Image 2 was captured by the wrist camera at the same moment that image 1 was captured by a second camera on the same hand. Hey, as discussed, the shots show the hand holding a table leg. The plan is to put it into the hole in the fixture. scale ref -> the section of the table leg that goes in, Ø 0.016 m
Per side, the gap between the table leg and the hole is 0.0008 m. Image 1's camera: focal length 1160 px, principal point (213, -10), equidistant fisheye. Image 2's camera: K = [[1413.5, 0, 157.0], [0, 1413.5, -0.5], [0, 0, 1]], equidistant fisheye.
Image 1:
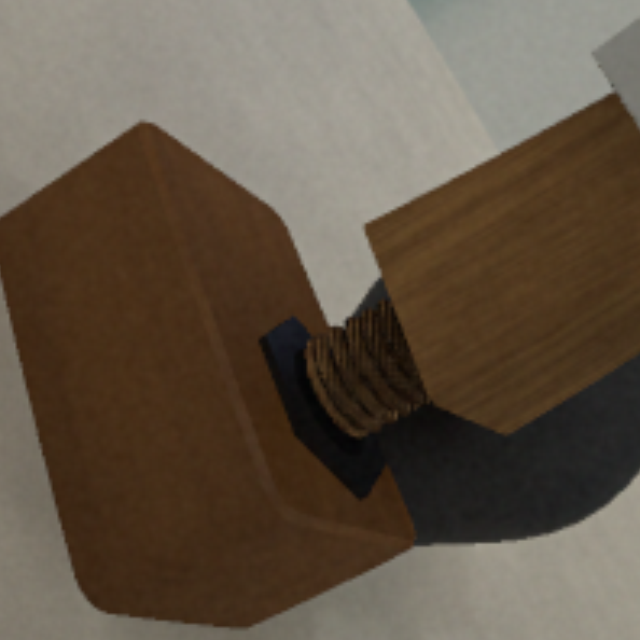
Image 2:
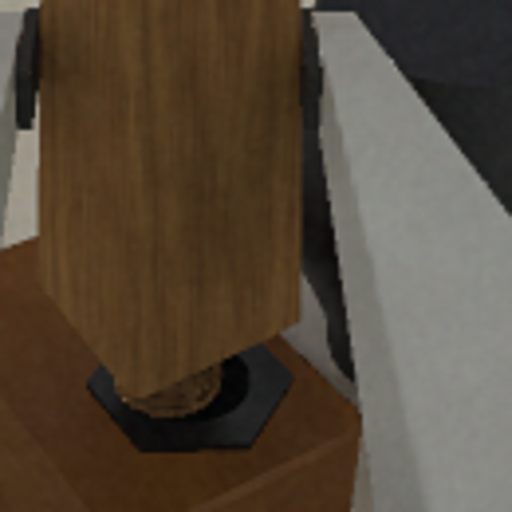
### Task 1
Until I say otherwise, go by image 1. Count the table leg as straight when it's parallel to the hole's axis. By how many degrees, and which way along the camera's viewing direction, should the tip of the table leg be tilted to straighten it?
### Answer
3° toward the camera
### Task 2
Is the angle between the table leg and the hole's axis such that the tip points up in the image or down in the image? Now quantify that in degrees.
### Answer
up, 2 deg
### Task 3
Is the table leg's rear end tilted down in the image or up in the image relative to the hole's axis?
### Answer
down
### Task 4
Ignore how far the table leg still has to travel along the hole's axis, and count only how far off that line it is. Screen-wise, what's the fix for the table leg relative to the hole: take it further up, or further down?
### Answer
Take it further down on the screen.
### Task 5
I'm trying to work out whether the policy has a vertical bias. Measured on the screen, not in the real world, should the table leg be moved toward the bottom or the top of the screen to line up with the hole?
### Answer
Bottom
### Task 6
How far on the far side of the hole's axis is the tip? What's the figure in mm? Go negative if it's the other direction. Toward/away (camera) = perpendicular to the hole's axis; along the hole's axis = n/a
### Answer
-4.2
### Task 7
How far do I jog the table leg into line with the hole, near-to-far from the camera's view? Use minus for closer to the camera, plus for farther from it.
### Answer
+4.2 mm
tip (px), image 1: (335, 388)
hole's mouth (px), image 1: (329, 402)
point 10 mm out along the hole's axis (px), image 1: (389, 368)
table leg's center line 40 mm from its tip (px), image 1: (592, 244)
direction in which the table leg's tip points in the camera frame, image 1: [-0.79, 0.55, 0.27]
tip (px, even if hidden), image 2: (167, 377)
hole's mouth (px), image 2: (190, 379)
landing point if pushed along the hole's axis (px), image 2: (167, 392)
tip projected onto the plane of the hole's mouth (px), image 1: (316, 399)
